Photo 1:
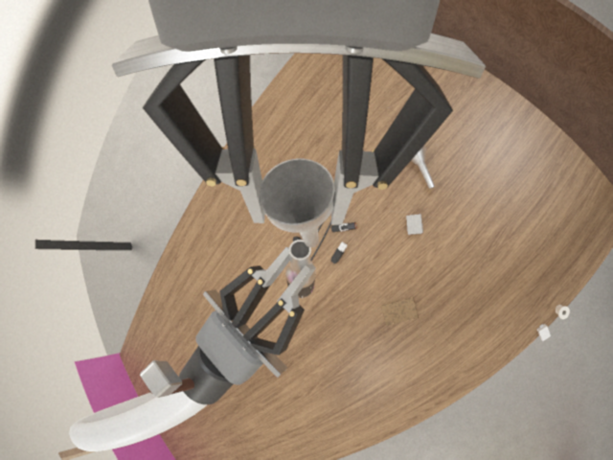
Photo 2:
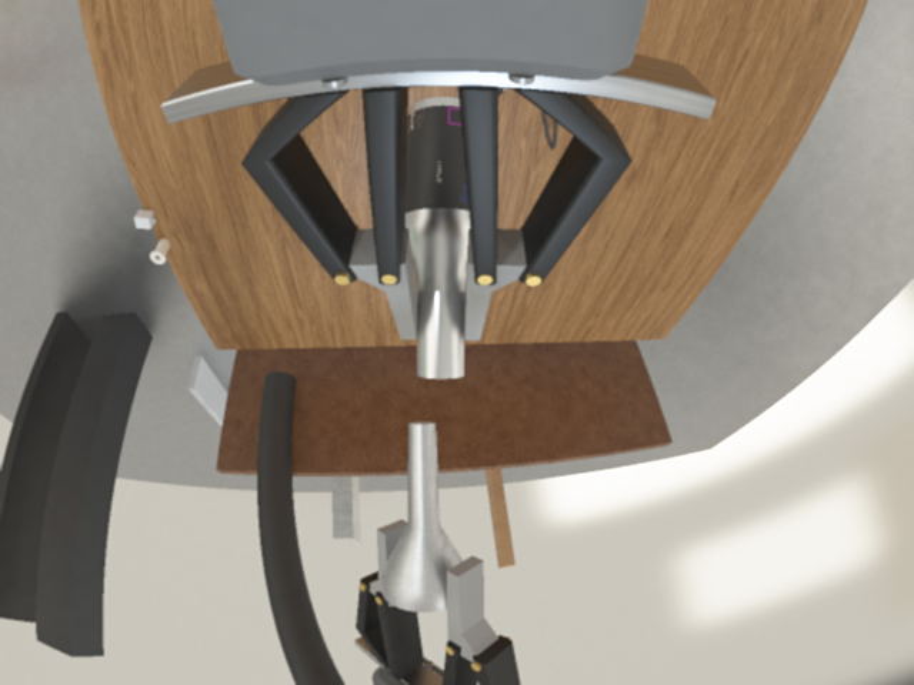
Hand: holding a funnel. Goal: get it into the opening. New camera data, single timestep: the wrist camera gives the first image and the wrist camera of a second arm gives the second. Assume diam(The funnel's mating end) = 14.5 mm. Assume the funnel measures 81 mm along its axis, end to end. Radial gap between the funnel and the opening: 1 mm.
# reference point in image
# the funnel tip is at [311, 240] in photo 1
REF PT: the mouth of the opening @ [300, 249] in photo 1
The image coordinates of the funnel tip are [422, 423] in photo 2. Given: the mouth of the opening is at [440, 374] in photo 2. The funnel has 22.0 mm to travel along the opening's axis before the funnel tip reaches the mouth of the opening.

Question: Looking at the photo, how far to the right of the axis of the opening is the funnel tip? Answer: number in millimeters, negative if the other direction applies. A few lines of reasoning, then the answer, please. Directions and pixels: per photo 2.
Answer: Tip at [422, 423], opening at [440, 374]
Gap along the axis ≈ 22.0 mm
Pushed straight in, it lands at [421, 372]
Its miss has a component of 18.8 px to the left
Scale that way ≈ 2.41 px/mm
Offset = 18.8 / 2.41 = 7.8 mm
So: -7.8
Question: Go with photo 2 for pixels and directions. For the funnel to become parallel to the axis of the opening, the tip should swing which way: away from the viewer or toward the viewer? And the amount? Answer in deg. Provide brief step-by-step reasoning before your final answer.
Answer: Tip at [422, 423]
50 mm back along its center line: [424, 531]
If it were straight, that would be at [423, 524]
The difference has a component of 9.2 px toward the viewer
At about 1.07 px/mm, that's 9.2 / 1.07 = 8.6 mm
Its back end leans asin(8.6 / 50) = 10° that way, so its tip points away from the viewer
So: Toward, 10°
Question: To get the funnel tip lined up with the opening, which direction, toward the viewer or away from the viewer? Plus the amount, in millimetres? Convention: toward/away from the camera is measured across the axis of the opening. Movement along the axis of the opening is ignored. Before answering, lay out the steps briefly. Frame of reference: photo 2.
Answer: Photo 2: tip at [422, 423], opening at [440, 374]
Photo 1: tip at [311, 240], opening at [300, 249]
Let g be the gap along the axis, d the offset away from photo 2's camera, and s the offset to the right in photo 2
s ≈ -7.8 mm
In photo 2 it looks 20.9 mm out along the axis: 0.99 g - 0.15 d = 20.9
In photo 1 it looks 9.6 mm across the axis (right is positive): 0.76 d - 0.65 s = 9.6
Solving: g = 22.0 mm, d = 6.0 mm
So: Toward, 6.0 mm
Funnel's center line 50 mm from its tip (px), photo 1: [303, 214]
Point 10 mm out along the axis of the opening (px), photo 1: [299, 244]
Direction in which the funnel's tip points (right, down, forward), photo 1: [0.12, 0.37, 0.92]
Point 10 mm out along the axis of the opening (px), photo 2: [440, 398]
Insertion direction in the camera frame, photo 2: [0.01, -1.00, -0.07]
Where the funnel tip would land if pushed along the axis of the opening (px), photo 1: [311, 251]
